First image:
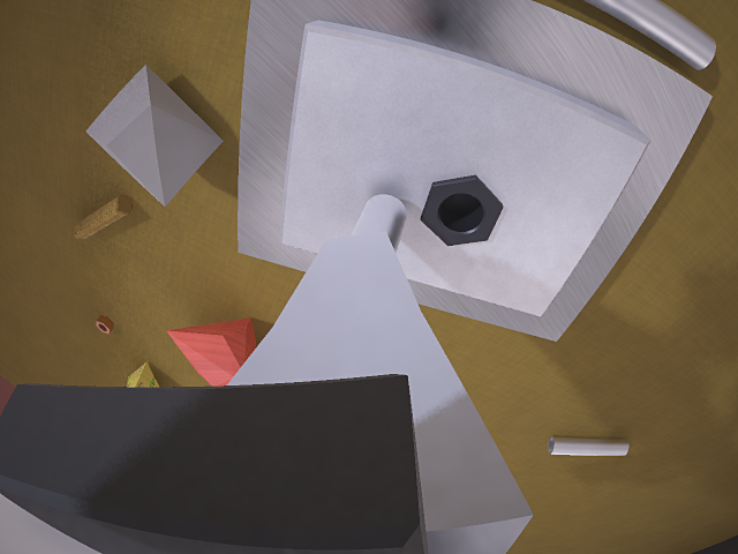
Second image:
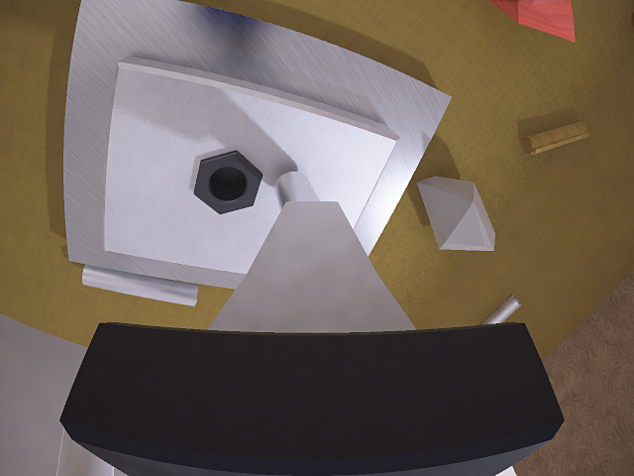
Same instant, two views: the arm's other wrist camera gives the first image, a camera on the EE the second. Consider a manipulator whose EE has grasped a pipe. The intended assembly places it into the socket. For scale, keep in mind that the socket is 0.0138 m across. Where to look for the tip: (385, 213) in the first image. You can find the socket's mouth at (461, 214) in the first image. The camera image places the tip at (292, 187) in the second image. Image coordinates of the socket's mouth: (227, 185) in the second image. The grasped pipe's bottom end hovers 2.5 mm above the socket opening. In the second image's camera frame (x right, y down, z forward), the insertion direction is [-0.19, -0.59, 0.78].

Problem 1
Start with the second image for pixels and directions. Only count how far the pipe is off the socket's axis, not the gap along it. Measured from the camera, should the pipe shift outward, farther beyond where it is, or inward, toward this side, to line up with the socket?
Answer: Inward

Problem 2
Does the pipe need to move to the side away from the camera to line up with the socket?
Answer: No

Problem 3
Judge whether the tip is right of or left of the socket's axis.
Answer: right

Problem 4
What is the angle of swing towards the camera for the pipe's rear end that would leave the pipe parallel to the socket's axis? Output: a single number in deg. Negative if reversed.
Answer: 0

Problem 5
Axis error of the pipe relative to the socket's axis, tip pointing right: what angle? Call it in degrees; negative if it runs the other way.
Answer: -3
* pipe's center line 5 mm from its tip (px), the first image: (382, 222)
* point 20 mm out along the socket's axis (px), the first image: (461, 253)
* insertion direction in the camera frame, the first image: [0.19, -0.64, 0.75]
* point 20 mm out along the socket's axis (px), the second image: (227, 216)
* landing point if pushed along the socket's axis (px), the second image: (291, 184)
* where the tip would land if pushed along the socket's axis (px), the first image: (386, 209)

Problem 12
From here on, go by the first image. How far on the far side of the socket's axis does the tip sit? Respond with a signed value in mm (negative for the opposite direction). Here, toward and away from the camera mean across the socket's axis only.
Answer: 1.7
